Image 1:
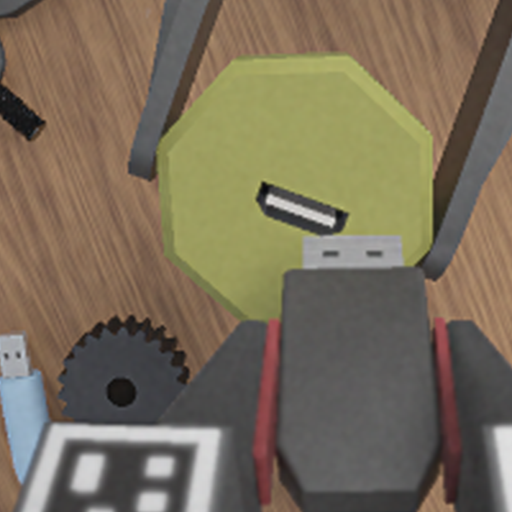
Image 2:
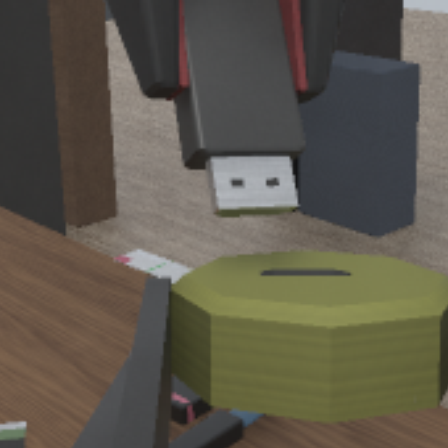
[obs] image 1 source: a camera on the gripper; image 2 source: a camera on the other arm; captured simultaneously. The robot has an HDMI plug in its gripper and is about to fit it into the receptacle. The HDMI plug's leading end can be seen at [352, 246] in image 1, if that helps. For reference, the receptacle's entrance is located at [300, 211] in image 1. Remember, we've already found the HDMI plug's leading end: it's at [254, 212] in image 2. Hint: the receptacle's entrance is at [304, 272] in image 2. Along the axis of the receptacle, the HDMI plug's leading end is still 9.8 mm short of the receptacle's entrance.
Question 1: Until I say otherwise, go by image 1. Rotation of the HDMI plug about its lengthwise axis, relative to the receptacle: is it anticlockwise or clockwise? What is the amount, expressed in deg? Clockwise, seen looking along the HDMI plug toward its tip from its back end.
anticlockwise, 22 degrees
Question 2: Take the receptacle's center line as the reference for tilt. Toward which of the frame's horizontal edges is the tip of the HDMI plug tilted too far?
Toward the top edge
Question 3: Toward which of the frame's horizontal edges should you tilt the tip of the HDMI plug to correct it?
Toward the bottom edge
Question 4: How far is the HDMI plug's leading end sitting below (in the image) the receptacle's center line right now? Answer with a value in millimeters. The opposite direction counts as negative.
3
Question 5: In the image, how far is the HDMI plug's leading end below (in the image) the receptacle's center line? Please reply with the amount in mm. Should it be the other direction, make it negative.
3
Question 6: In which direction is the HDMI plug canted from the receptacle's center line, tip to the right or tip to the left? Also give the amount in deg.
right, 1 degree
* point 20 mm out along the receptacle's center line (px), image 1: [297, 245]
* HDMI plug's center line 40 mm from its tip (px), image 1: [359, 473]
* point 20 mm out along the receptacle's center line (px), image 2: [306, 149]
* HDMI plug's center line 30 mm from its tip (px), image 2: [226, 44]
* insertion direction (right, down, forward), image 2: [0.00, 0.99, 0.13]
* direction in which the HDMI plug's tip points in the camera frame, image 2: [0.14, 0.94, -0.30]
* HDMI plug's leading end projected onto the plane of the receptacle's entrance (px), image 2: [253, 272]
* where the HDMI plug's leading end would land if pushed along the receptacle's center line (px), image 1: [350, 229]
